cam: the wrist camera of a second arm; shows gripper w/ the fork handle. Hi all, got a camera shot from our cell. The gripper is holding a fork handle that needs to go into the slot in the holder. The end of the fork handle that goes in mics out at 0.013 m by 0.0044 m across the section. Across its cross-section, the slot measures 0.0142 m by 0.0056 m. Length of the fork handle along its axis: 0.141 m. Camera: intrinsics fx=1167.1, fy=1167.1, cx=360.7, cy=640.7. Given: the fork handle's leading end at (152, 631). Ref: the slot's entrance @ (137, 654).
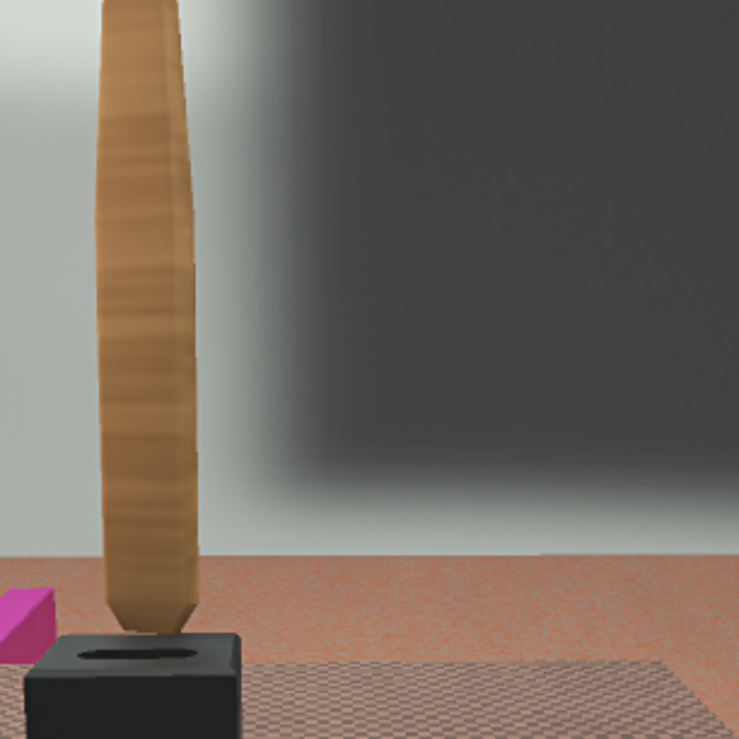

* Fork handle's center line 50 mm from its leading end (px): (144, 230)
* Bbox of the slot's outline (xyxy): [77, 648, 197, 659]
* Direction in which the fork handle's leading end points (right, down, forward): [-0.01, 0.99, 0.16]
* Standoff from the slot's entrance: 0.2 mm
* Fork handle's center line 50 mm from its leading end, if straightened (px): (138, 227)
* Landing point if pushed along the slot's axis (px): (152, 632)

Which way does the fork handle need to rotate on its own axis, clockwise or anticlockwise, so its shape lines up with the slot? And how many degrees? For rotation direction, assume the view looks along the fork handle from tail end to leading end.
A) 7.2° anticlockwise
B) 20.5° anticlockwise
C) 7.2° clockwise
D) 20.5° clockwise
B

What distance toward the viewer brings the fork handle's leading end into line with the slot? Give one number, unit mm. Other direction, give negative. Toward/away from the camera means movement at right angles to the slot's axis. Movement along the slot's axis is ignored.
13.0

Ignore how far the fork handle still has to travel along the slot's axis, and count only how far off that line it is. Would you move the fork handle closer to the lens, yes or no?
Yes

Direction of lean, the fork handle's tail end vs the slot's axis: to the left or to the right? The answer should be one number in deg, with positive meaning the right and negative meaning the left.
0.8
